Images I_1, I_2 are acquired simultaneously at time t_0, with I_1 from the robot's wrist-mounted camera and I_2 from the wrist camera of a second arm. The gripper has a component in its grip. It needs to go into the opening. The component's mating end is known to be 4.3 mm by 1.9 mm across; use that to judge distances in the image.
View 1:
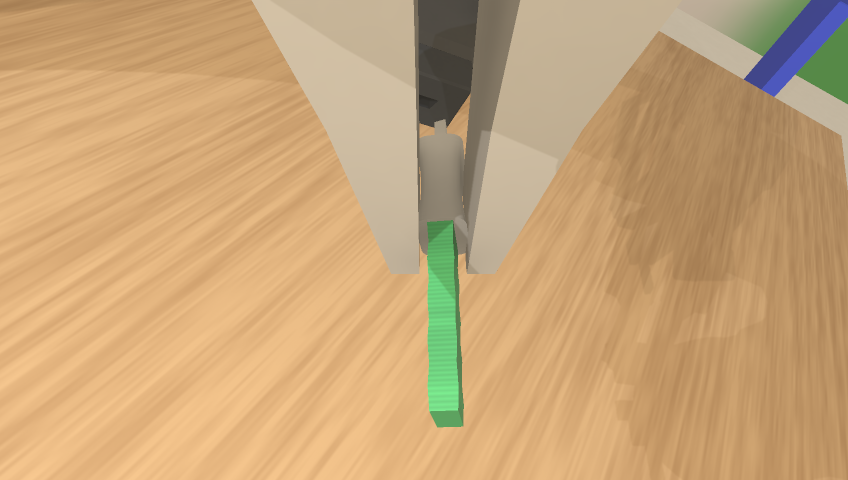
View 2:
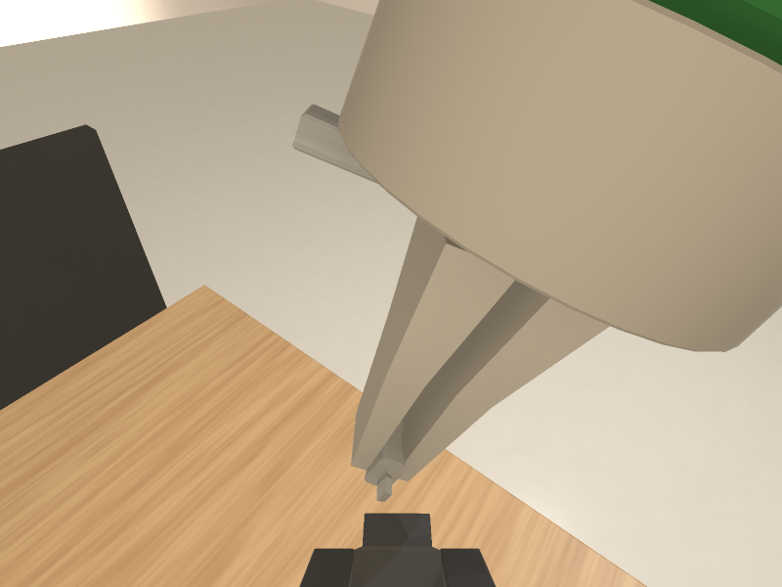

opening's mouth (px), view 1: x=422, y=101
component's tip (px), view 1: x=441, y=128
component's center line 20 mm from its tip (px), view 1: x=443, y=229
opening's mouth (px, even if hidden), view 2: x=397, y=527
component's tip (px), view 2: x=384, y=497
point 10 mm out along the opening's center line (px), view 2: x=397, y=485
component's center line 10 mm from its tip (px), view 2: x=385, y=460
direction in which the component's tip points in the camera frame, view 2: [-0.01, 0.54, -0.84]
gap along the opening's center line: 6.2 mm
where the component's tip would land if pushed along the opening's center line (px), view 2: x=384, y=523
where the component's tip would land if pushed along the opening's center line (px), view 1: x=440, y=101
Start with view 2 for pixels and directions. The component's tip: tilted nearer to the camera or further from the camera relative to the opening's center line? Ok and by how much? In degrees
0°
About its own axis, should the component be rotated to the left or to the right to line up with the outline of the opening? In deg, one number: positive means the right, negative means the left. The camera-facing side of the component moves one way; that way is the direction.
59
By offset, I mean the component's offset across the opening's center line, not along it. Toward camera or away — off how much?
1.2 mm toward the camera.
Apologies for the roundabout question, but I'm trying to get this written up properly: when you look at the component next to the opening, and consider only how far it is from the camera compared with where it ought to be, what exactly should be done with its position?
Move it farther from the camera
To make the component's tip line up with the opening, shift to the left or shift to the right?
right
